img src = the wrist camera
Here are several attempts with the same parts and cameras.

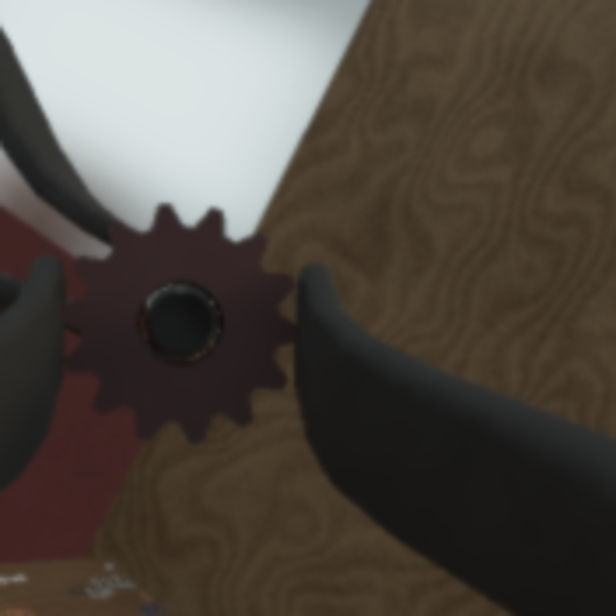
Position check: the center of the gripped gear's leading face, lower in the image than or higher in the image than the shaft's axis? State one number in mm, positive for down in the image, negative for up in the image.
0.1
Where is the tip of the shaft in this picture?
[181, 322]

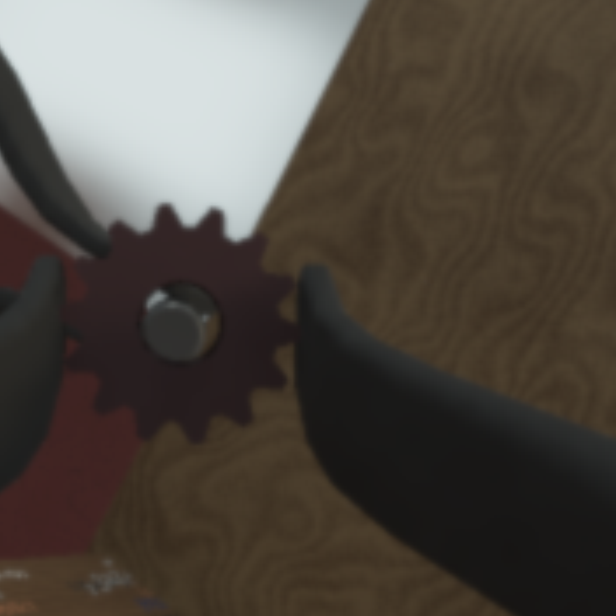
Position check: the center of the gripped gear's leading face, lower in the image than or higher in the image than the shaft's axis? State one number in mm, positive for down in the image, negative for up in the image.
-1.8
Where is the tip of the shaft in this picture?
[172, 334]

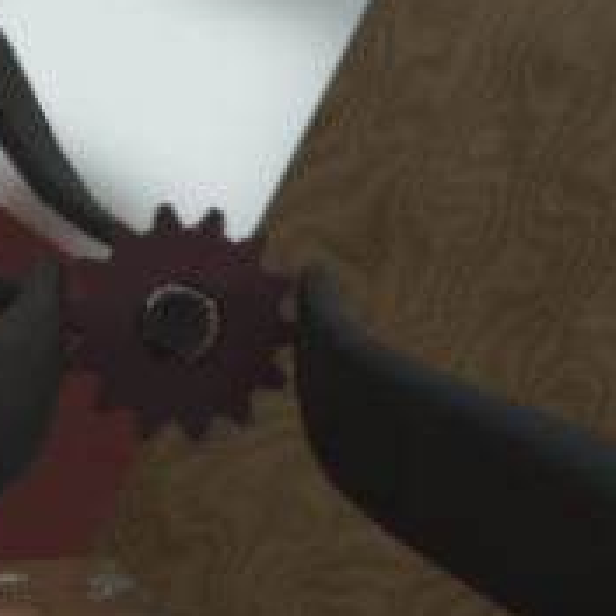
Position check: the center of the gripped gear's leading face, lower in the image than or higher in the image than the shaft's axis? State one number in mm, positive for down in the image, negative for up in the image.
0.0
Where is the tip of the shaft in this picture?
[180, 322]

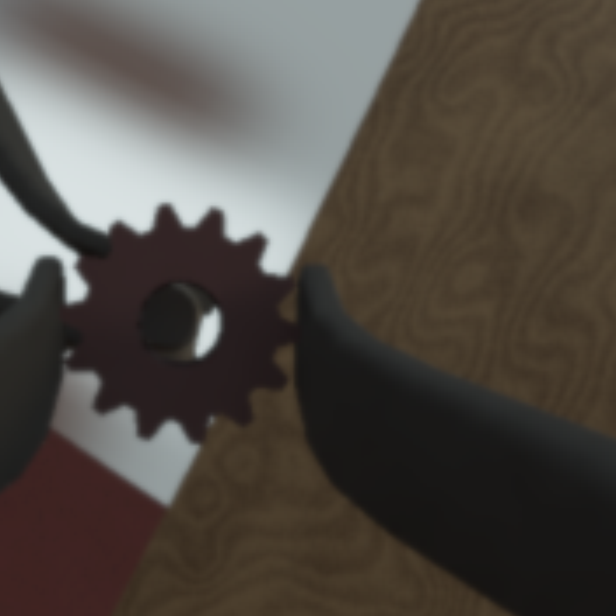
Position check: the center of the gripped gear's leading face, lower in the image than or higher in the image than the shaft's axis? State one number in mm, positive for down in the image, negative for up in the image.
1.3
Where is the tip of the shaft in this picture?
[166, 315]

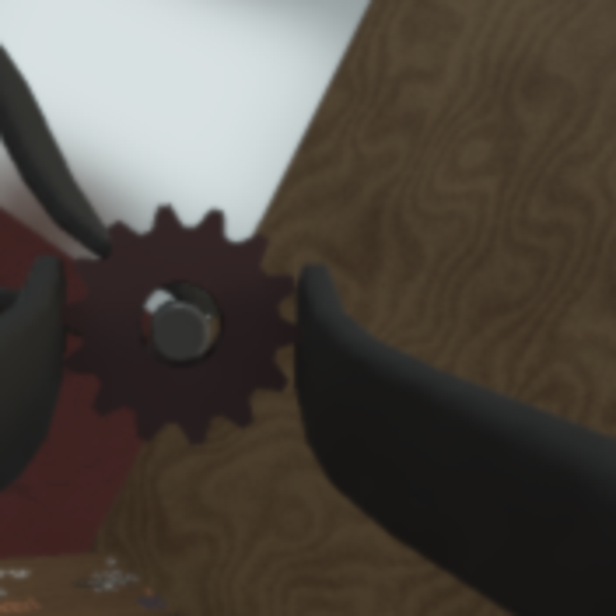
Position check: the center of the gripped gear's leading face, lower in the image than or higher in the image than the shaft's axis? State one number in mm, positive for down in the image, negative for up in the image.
-1.9
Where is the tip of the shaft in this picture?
[179, 333]

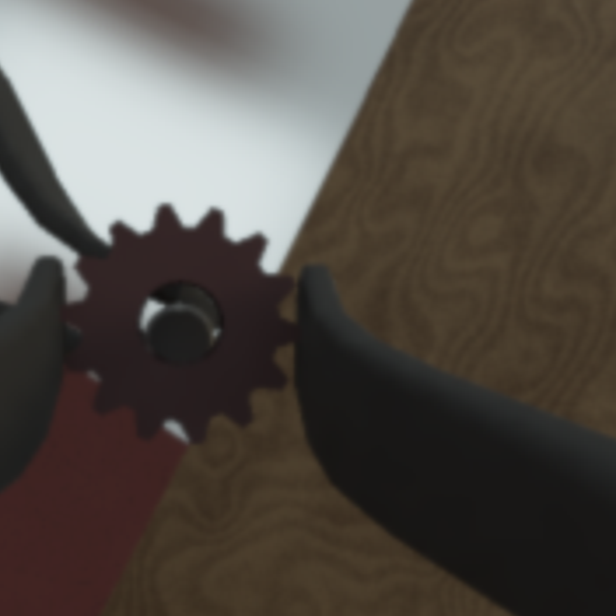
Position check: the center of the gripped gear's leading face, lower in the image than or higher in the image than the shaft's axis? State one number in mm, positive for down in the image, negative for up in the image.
-1.8
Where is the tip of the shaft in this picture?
[179, 339]

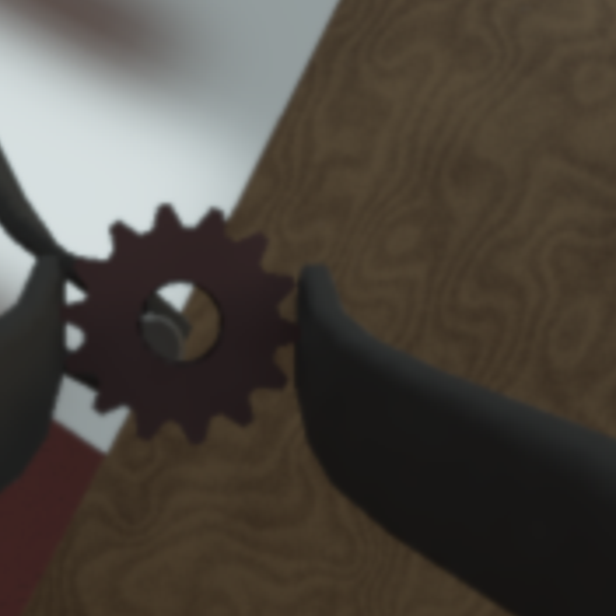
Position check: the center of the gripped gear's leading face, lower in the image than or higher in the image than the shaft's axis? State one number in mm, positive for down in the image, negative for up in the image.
-2.2
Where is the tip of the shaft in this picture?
[151, 347]

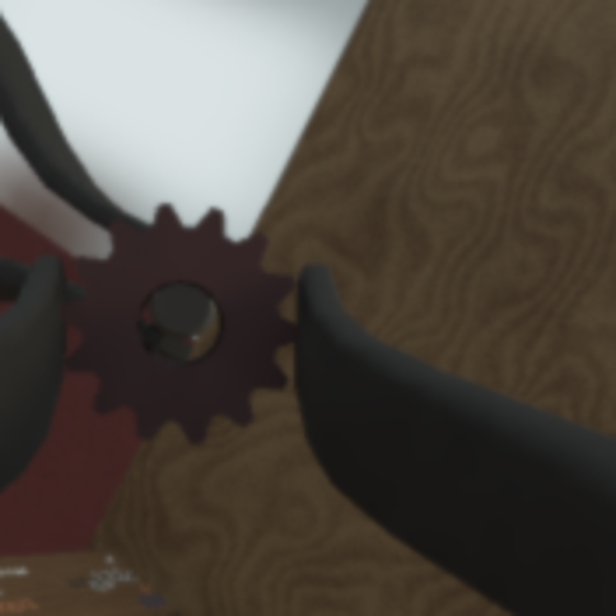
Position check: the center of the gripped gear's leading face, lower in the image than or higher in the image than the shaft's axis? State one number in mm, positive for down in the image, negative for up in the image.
2.2
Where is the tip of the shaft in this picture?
[182, 304]
